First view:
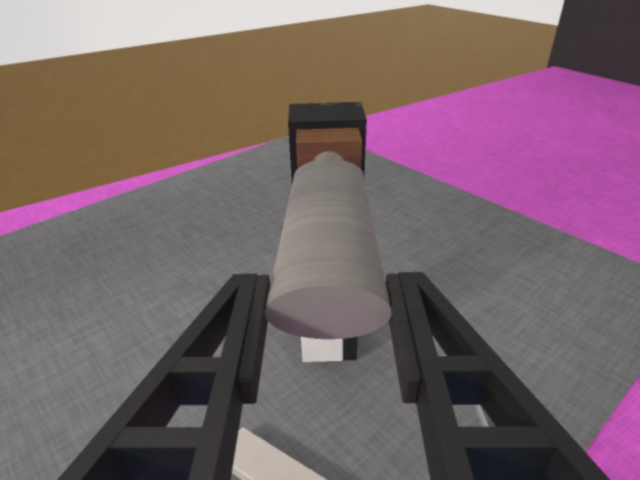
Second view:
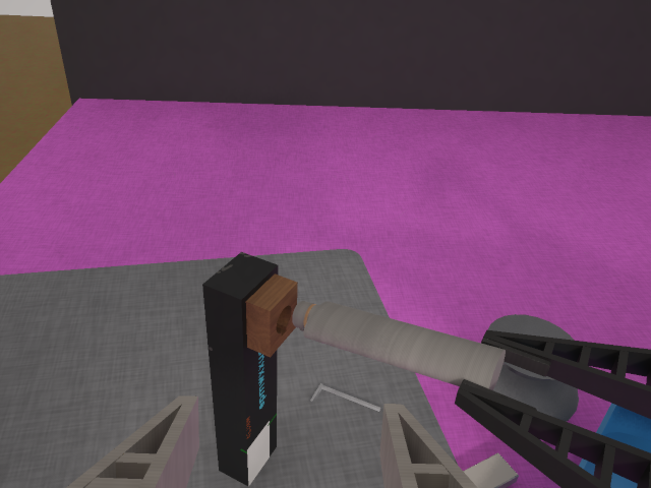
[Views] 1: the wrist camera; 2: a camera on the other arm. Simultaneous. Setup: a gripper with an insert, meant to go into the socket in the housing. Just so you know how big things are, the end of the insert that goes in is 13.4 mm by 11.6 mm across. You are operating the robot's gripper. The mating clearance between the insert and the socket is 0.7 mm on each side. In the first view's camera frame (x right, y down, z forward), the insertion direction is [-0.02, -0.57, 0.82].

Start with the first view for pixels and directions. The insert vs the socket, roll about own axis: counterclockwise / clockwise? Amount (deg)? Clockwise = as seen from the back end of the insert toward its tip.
0°
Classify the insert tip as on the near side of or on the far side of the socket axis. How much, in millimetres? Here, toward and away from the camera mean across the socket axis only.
7 mm to the near side
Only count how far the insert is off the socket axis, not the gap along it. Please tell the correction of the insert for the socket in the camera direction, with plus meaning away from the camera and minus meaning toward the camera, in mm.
+7 mm
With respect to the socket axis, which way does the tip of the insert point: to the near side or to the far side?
far side
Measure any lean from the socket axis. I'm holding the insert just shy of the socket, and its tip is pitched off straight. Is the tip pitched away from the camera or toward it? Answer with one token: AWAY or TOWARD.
AWAY
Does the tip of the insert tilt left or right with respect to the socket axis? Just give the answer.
right
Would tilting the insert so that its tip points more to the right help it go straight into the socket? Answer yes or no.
no
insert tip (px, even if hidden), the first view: (328, 167)
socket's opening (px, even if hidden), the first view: (329, 176)
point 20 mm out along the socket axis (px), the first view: (332, 204)
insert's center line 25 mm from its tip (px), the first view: (328, 194)
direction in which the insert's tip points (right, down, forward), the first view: [0.03, -0.44, 0.90]
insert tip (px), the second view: (299, 313)
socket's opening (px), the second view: (284, 319)
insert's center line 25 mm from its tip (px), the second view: (351, 329)
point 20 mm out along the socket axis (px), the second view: (324, 336)
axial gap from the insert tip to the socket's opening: 8 mm
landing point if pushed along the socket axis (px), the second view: (283, 307)
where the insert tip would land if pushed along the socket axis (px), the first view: (327, 157)
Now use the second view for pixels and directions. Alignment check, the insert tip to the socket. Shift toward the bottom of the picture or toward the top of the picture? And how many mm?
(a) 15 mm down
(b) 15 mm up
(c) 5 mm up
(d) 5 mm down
d
